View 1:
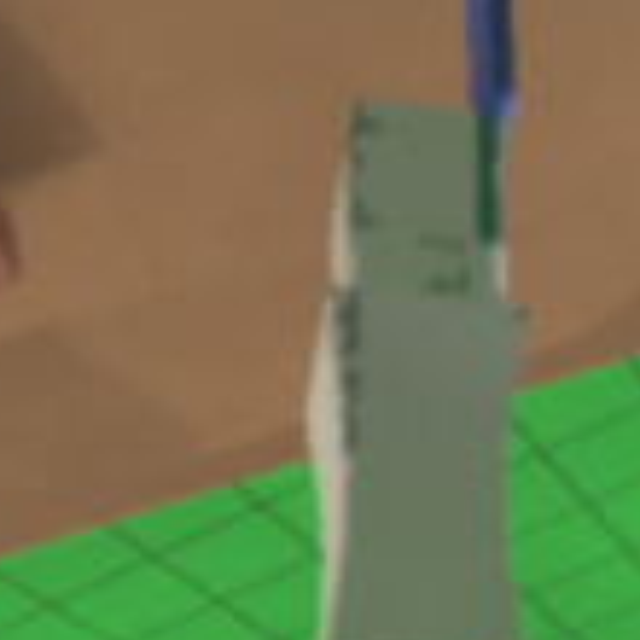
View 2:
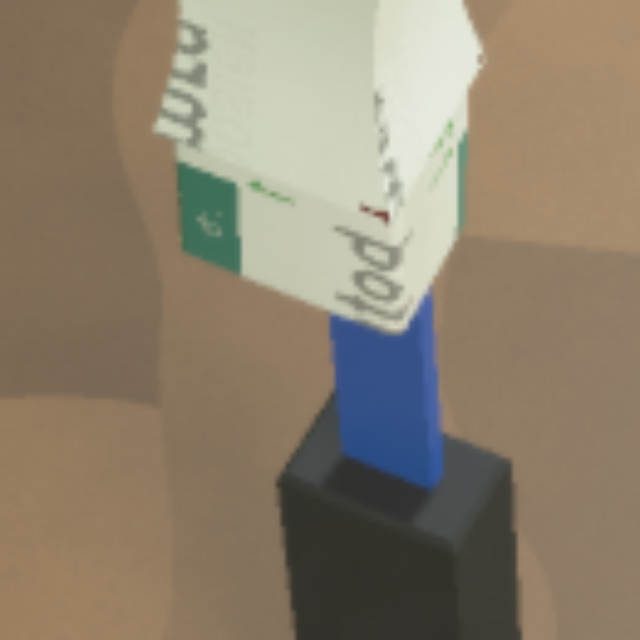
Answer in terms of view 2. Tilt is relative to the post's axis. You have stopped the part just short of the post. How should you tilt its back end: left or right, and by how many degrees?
Left, 2°

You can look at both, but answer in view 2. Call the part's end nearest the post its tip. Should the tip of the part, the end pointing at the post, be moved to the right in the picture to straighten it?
Yes

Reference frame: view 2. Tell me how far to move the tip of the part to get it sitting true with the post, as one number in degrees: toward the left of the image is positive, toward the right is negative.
-2°

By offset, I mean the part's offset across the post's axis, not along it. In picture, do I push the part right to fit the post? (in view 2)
Yes

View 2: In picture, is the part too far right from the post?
No

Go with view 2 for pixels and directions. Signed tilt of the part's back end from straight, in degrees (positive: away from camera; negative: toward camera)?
-3°

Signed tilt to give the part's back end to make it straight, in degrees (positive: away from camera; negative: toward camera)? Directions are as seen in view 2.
+3°

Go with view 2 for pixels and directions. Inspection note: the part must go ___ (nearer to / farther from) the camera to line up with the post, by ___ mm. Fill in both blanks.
Farther from, 6 mm

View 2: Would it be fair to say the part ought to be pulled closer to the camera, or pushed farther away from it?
pushed
